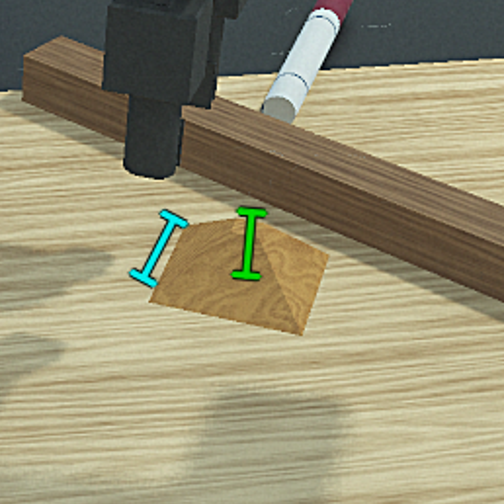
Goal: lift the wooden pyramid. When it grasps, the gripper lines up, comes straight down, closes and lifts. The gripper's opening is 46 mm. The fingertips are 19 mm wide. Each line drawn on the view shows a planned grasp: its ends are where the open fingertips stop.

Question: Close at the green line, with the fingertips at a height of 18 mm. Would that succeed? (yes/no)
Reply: no
